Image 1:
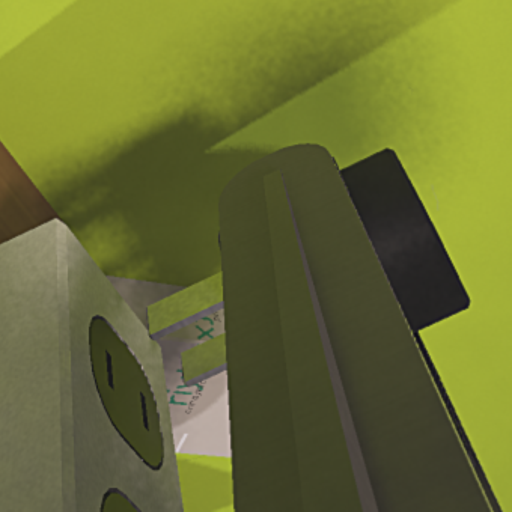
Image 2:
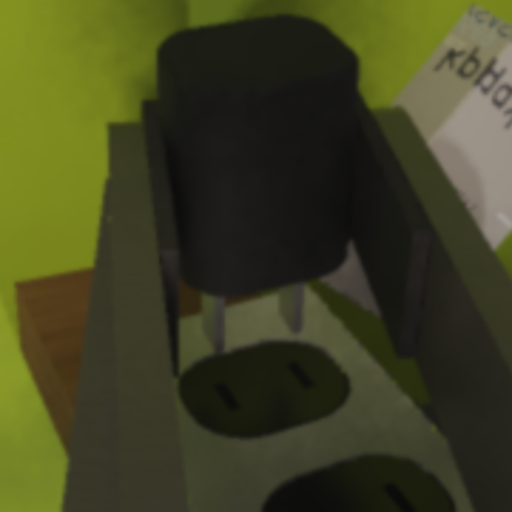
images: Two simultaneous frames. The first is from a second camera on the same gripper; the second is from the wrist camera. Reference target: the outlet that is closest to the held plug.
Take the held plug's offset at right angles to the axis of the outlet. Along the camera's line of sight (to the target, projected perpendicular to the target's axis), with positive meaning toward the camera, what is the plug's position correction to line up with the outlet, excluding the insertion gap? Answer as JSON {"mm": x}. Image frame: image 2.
{"mm": 3.7}
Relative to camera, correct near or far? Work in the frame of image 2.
Near
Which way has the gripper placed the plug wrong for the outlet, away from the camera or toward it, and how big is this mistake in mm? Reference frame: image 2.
Away from the camera, 3.7 mm.
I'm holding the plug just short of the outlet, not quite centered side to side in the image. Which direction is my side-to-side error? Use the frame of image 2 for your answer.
Leftward.
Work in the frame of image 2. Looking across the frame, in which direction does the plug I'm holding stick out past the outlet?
To the left.
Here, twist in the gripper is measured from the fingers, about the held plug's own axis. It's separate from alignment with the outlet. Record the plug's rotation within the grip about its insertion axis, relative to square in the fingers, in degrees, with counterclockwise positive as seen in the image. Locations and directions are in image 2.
+12.7°
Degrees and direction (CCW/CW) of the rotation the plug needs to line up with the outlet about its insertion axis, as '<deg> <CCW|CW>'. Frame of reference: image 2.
4.5 CCW
